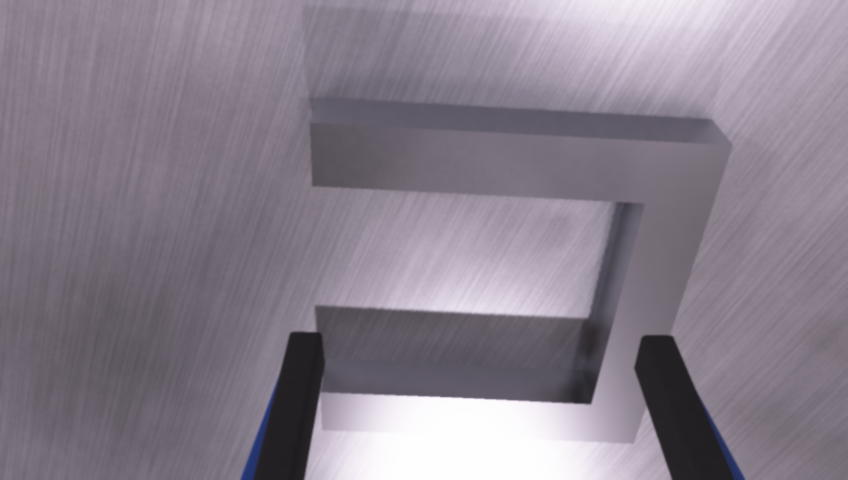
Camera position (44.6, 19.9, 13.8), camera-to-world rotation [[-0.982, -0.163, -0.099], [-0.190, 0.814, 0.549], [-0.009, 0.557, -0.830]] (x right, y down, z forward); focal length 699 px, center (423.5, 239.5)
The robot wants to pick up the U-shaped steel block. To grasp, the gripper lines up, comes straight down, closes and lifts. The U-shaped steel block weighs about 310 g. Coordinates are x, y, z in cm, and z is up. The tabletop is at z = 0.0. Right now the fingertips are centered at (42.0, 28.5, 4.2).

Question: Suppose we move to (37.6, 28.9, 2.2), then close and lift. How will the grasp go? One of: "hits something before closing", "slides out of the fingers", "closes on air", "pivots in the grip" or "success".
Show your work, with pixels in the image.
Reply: Open fingertips: (529, 329) and (795, 332)
Their height above the table: 2.2 cm
Way in: clear.
Between the pads: nothing. They close 1.0 cm short of it.
Answer: closes on air
